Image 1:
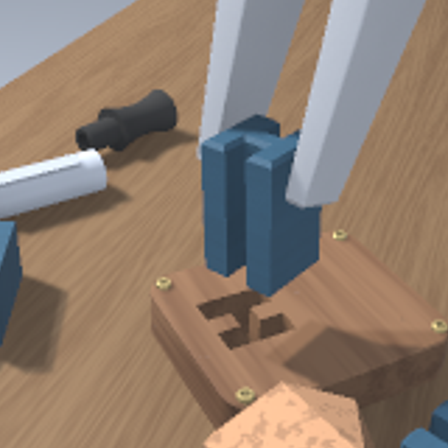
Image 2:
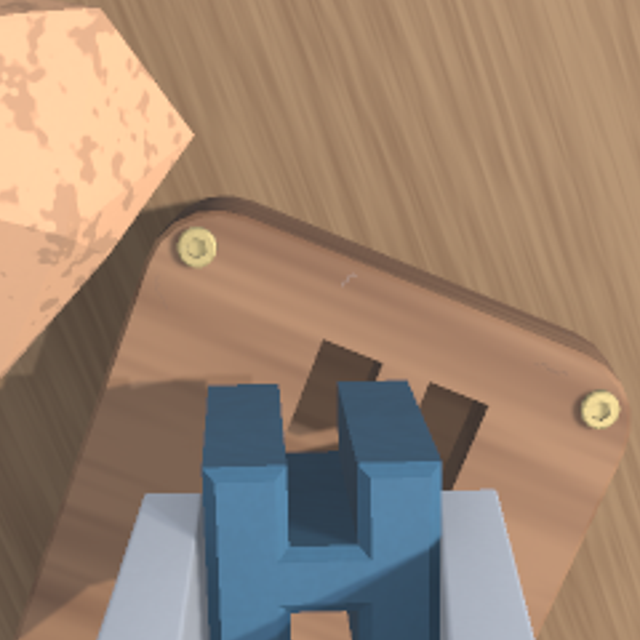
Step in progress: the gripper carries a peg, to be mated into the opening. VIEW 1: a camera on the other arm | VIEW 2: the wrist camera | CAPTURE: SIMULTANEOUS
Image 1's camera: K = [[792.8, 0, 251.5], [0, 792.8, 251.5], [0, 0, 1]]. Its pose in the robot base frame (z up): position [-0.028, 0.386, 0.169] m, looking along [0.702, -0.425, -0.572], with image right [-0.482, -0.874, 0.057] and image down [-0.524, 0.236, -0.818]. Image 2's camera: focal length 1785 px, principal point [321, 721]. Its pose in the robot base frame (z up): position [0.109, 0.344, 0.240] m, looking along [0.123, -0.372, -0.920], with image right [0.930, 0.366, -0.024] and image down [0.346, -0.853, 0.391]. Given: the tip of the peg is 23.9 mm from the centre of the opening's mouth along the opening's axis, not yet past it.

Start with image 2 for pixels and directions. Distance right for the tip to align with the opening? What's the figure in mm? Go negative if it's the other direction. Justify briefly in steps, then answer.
Tip at [309, 477], opening at [372, 454]
Gap along the axis ≈ 23.9 mm
Pushed straight in, it lands at [315, 427]
Its miss has a component of 57.5 px left
Scale that way ≈ 7.83 px/mm
Offset = 57.5 / 7.83 = 7.3 mm
So: 7.3
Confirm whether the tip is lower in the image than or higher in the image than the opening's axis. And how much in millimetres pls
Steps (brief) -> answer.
Tip at [309, 477], opening at [372, 454]
Gap along the axis ≈ 23.9 mm
Pushed straight in, it lands at [315, 427]
Its miss has a component of 26.1 px up in the image
Scale that way ≈ 7.68 px/mm
Offset = 26.1 / 7.68 = 3.4 mm
So: Higher, 3.4 mm
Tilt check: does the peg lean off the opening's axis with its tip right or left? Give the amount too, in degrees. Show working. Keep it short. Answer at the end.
Tip at [309, 477]
30 mm back along its center line: [320, 553]
If it were straight, that would be at [300, 557]
The difference has a component of 19.7 px right
At about 10.03 px/mm, that's 19.7 / 10.03 = 2.0 mm
Its rear end leans asin(2.0 / 30) = 4° that way, so its tip points left
So: Left, 4°
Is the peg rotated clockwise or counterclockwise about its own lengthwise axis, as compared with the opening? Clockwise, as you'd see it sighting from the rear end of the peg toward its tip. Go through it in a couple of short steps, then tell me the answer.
Across its tip, its midline runs from [223, 479] to [396, 474]
Matched to the opening, that would run from [228, 446] to [389, 507]
So it's rolled about 23° counterclockwise
So: Counterclockwise
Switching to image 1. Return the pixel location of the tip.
[262, 267]
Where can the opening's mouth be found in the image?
[245, 316]
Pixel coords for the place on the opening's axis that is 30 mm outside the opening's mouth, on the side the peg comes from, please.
[251, 234]
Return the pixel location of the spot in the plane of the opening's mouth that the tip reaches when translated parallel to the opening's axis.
[257, 332]
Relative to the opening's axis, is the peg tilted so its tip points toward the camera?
Yes
